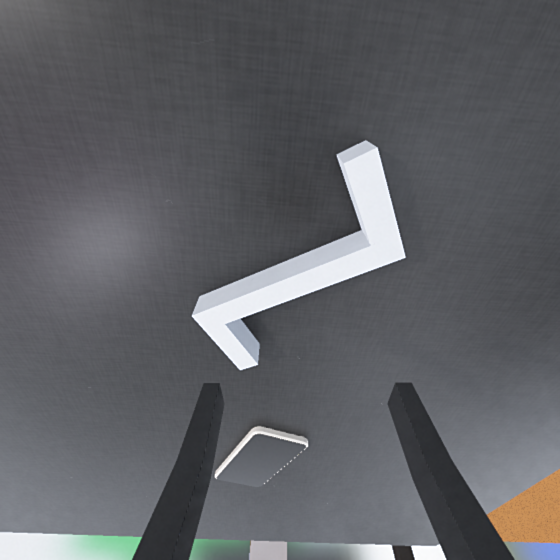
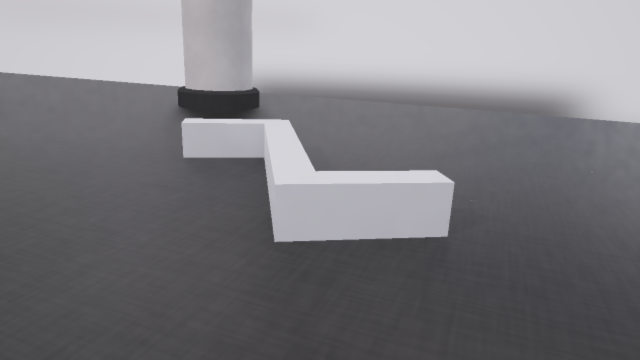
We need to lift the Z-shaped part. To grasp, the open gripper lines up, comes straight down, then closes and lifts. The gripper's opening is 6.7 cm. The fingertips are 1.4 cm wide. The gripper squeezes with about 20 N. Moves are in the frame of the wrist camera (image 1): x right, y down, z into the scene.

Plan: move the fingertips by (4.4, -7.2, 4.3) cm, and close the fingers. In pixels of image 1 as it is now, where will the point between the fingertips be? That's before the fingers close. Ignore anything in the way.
(378, 231)

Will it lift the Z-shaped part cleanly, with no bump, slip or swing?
Yes.

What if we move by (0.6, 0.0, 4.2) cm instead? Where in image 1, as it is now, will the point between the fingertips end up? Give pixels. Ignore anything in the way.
(310, 361)

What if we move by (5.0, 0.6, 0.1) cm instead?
(430, 407)

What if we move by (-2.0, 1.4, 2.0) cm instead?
(259, 406)

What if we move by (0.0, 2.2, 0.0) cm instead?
(306, 448)
